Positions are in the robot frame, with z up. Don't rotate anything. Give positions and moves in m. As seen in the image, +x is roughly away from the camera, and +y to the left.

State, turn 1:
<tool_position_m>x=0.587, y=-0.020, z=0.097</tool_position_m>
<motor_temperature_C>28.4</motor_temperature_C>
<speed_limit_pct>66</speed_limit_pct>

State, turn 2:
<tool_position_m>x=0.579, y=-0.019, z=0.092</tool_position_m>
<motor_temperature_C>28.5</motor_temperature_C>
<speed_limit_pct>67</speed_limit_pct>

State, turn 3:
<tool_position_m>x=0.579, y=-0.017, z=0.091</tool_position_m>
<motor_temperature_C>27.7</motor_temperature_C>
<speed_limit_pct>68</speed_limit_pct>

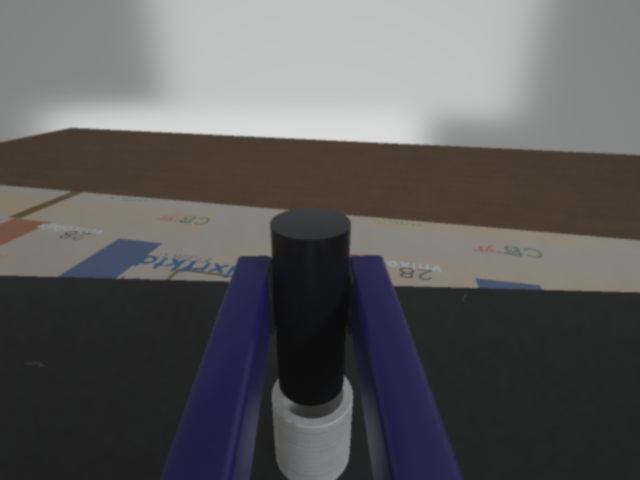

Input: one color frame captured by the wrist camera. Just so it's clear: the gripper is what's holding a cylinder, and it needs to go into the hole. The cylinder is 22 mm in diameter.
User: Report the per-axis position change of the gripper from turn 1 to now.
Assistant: x=-0.008, y=0.003, z=-0.006

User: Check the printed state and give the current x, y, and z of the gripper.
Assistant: x=0.579, y=-0.017, z=0.091

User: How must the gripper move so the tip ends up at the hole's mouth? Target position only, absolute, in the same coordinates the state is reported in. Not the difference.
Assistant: x=0.583, y=-0.017, z=0.081
